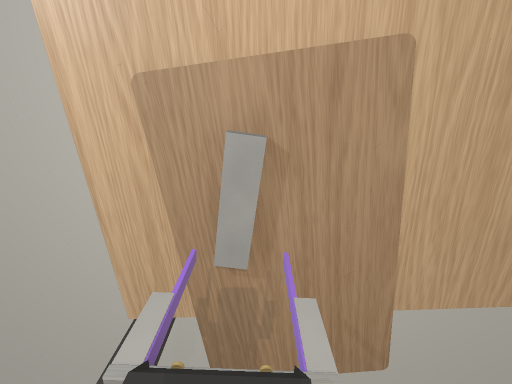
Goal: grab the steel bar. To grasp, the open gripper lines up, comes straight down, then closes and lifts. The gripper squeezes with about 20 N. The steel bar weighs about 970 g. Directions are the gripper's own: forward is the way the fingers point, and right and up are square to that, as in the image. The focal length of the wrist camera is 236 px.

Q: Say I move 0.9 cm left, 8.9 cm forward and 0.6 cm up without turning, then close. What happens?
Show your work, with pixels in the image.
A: Open fingertips: (207, 203) and (267, 205)
Their height above the table: 1.1 cm
Way in: clear.
The fingers overlap it by 0.8 cm from their tips.
Width at the pads: 4.1 cm
Once gripped, the pads press on it about 5° from head-on.
Weight: about 970 g
Center of mass: (238, 204), 0.1 cm horizontally from the middle of where it's gripped
The pads can hold that.
Answer: It's held firmly, and lifts cleanly.

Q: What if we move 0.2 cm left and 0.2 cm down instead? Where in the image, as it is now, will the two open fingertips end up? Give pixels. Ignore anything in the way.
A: (194, 255) and (280, 259)

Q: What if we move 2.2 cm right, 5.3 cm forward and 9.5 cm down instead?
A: (231, 298) and (291, 300)

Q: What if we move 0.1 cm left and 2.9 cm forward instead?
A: (203, 235) and (278, 238)

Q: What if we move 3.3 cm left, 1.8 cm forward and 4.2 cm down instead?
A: (168, 279) and (242, 282)
